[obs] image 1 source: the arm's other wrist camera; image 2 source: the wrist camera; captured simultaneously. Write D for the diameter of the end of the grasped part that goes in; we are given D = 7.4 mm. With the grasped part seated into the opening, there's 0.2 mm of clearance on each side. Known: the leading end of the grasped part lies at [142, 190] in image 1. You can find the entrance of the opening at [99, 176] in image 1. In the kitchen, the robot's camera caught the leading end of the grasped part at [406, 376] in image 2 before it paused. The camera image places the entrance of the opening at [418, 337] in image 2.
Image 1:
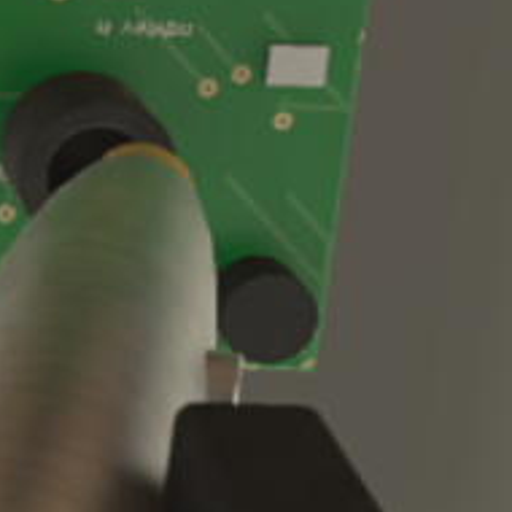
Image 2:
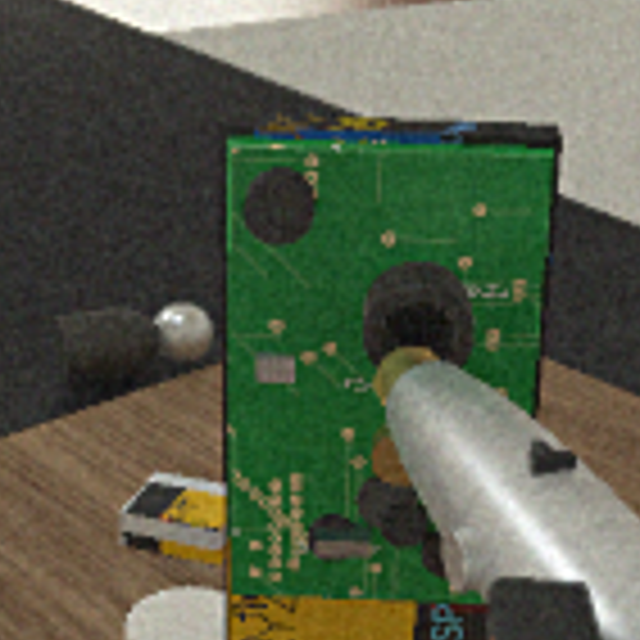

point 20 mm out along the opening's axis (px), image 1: [170, 278]
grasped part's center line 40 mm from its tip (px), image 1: [68, 411]
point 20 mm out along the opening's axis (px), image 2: [421, 420]
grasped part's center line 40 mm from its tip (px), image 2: [579, 582]
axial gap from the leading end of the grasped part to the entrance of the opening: 7.0 mm
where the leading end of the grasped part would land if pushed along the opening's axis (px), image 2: [405, 349]
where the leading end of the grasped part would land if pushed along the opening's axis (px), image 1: [118, 158]
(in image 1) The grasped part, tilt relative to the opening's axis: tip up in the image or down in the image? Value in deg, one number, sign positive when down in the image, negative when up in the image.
1
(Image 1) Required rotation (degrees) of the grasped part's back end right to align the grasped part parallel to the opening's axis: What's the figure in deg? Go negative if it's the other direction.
20
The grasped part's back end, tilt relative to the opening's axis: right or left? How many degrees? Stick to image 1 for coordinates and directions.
left, 20°
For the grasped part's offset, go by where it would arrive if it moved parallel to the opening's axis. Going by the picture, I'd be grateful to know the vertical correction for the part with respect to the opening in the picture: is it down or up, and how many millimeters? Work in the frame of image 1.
Down, 1.5 mm
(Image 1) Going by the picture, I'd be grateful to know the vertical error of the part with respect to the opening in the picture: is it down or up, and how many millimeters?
Up, 1.5 mm
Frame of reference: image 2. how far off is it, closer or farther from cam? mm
farther, 1.5 mm
